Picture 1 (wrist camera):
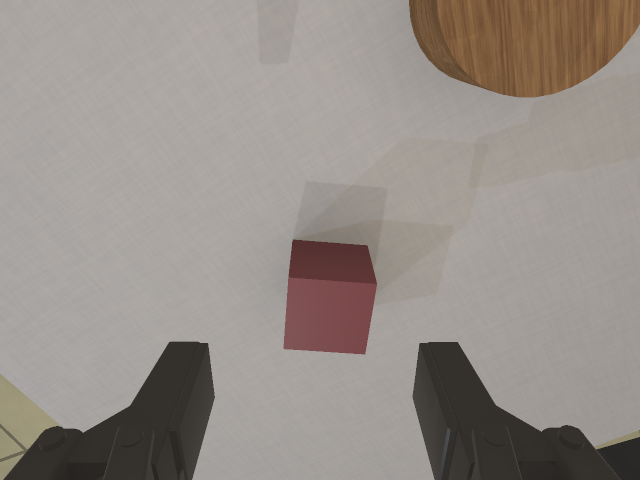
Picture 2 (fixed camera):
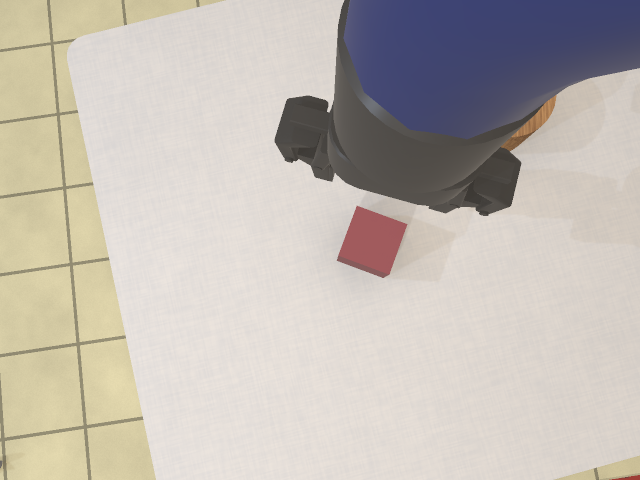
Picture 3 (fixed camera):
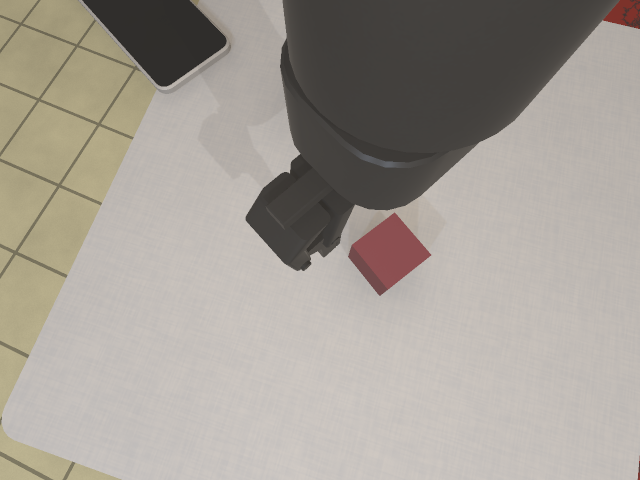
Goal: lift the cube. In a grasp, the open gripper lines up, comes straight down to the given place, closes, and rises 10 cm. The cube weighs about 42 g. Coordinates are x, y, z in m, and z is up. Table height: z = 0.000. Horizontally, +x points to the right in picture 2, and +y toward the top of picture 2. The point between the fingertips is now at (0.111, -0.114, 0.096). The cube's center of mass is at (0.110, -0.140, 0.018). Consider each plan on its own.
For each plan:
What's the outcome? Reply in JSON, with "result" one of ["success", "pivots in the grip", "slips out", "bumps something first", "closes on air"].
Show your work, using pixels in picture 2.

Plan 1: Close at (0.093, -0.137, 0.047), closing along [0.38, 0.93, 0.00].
Open fingertips: (332, 271) and (364, 193)
Their height above the table: 0.047 m
Way in: clear.
Between the pads: nothing. They close 0.011 m short of it.
Answer: {"result": "closes on air"}

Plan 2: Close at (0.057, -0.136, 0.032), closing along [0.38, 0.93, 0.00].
Open fingertips: (276, 273) and (308, 197)
Their height above the table: 0.032 m
Way in: clear.
Between the pads: nothing. They close 0.023 m to the side of it.
Answer: {"result": "closes on air"}

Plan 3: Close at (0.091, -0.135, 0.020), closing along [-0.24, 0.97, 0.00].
Open fingertips: (334, 197) and (353, 273)
Their height above the table: 0.020 m
Way in: clear.
The fingers overlap it by 0.016 m from their tips.
They meet a corner or a slope.
That's too steep for friction to hold.
Answer: {"result": "slips out"}

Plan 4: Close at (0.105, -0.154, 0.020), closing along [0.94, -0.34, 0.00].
Open fingertips: (326, 249) and (401, 276)
Their height above the table: 0.020 m
Way in: clear.
The fingers overlap it by 0.015 m from their tips.
Width at the pads: 0.035 m
Once gripped, the pads press on it head-on.
Weight: about 42 g
Center of mass: (370, 243), 0.014 m horizontally from the middle of where it's gripped
The pads can hold that.
Answer: {"result": "success"}

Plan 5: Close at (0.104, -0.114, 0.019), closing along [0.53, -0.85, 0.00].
Open fingertips: (340, 173) and (382, 238)
Their height above the table: 0.019 m
Way in: a finger hits the cube at (397, 228).
Answer: {"result": "bumps something first"}
